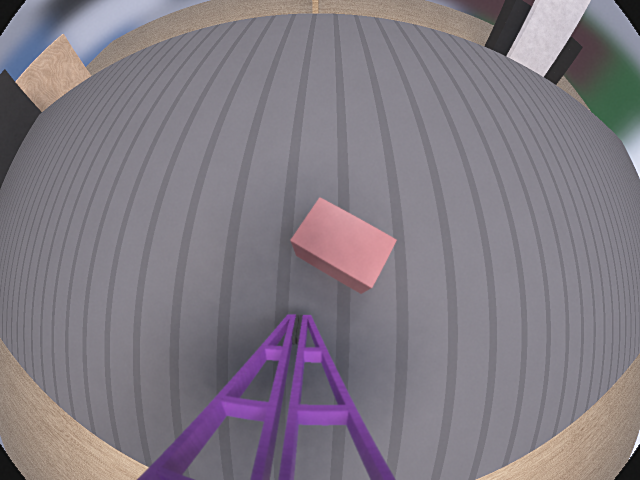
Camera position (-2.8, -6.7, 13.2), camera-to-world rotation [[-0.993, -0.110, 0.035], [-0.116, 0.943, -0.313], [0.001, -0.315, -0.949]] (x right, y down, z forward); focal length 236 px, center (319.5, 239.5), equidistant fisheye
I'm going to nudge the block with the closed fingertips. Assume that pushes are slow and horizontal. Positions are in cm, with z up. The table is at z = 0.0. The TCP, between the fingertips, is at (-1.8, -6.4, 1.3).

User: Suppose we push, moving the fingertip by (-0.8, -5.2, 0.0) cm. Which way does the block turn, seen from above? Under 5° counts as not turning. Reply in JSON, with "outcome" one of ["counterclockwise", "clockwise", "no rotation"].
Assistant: {"outcome": "clockwise"}

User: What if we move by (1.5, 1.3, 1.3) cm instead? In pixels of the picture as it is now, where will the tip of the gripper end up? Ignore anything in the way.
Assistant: (260, 340)

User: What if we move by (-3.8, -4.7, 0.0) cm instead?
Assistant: (380, 238)

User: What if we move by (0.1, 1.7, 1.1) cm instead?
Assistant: (289, 354)

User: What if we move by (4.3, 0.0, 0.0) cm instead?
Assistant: (220, 304)

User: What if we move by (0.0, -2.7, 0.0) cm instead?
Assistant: (306, 266)
